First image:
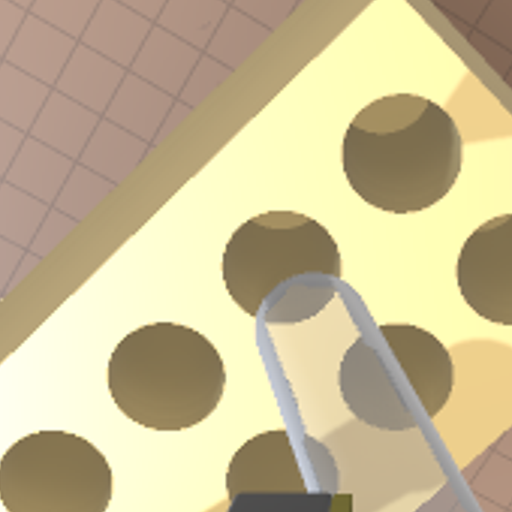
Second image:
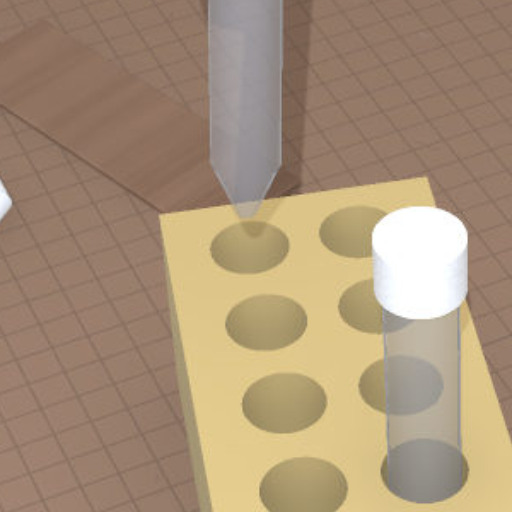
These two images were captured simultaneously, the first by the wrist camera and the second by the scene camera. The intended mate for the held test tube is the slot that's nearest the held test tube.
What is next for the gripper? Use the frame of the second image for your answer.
Tilt the held test tube's tail end 3 deg left and 6 deg towards the camera, pivoting on its tip. Shift the held test tube 2.3 mm right and 4.3 mm towards the camera. Then guide it straight in.
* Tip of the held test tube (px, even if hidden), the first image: x=298, y=297
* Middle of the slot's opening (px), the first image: x=282, y=268
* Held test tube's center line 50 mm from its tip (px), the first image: x=366, y=446
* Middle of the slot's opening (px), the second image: x=266, y=322
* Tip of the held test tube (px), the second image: x=246, y=213
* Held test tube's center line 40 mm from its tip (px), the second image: x=245, y=40
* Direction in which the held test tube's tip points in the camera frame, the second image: [-0.01, 0.84, 0.55]
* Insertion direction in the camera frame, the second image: [0.05, 0.77, 0.64]
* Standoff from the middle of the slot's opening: 26.1 mm
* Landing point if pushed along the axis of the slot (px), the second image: x=254, y=308
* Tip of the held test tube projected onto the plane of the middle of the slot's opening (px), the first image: x=295, y=237

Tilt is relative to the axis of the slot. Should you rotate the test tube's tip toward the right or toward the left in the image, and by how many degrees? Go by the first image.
Toward the right, 7°

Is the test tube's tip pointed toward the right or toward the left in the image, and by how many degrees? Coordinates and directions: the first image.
Toward the left, 7°
